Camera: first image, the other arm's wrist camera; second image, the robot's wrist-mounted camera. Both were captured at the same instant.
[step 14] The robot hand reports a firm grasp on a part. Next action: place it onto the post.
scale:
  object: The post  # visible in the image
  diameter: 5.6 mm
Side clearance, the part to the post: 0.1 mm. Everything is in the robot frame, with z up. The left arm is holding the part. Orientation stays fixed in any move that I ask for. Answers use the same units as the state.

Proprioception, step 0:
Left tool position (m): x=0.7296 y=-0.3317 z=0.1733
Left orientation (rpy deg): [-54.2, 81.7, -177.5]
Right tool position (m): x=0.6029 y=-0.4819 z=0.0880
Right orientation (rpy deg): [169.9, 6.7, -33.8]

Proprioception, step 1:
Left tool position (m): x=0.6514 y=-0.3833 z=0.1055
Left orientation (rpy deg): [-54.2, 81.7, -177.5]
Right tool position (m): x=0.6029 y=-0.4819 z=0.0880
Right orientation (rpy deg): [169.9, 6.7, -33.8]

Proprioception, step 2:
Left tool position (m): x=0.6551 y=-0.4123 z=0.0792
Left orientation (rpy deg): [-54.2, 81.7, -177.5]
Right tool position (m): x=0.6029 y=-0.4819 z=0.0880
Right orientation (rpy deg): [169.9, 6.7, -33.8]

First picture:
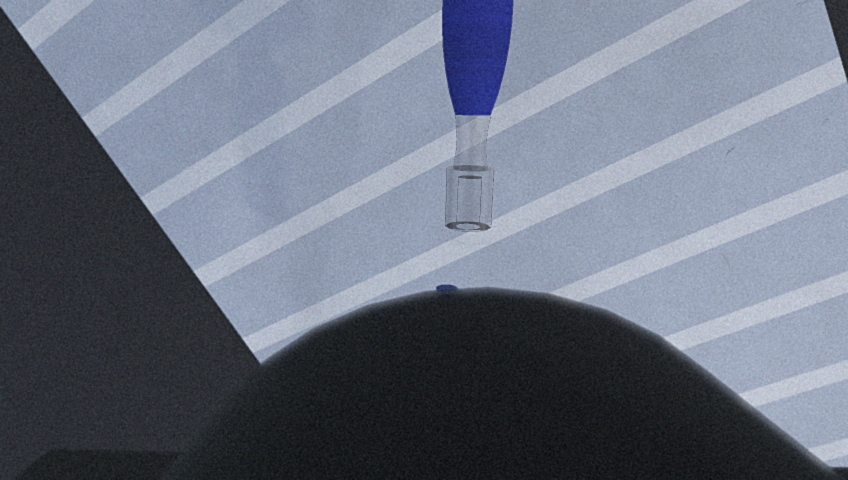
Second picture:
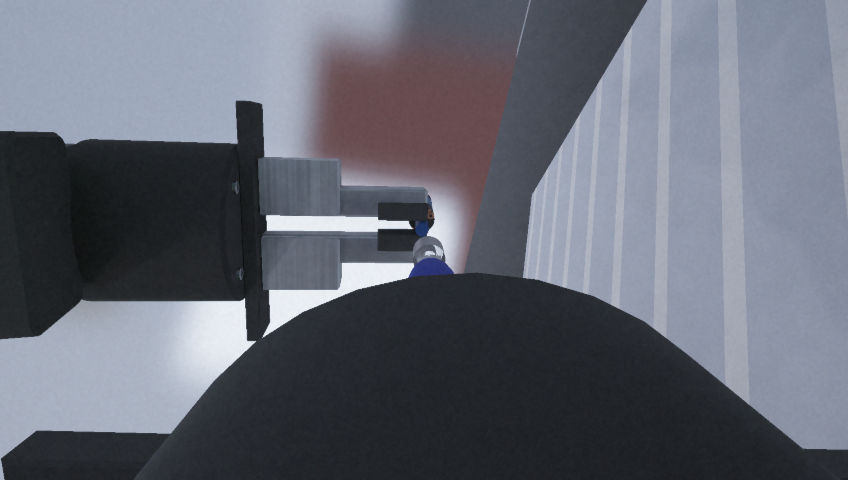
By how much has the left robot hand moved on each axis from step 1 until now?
x=0.0037 y=-0.0290 z=-0.0263
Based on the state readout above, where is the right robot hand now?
x=0.6029 y=-0.4819 z=0.0880
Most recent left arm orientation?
[-54.2, 81.7, -177.5]
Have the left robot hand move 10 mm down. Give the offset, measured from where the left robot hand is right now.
x=0.0000 y=0.0000 z=-0.0100
